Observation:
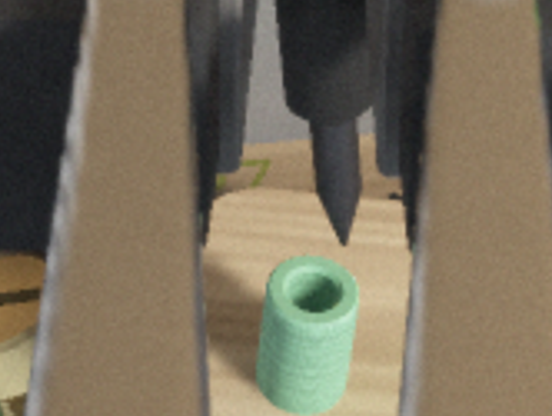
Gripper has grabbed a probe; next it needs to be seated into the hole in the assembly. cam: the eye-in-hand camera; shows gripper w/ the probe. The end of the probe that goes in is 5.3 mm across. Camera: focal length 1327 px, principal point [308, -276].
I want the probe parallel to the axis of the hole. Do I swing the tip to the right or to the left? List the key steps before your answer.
Tip at [343, 244]
30 mm back along its center line: [324, 19]
If it were straight, that would be at [376, 26]
The difference has a component of 53.3 px to the left
At about 9.45 px/mm, that's 53.3 / 9.45 = 5.6 mm
Its rear end leans asin(5.6 / 30) = 11° that way, so its tip points to the right
Answer: left
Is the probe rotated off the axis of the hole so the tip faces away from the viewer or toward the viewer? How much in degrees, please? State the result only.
toward, 1 degree
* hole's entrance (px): [313, 288]
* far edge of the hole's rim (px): [316, 269]
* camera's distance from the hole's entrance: 16.8 cm
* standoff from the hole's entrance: 7.3 mm
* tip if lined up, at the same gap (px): [320, 240]
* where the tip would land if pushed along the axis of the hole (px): [336, 291]
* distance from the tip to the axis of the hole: 2.7 mm
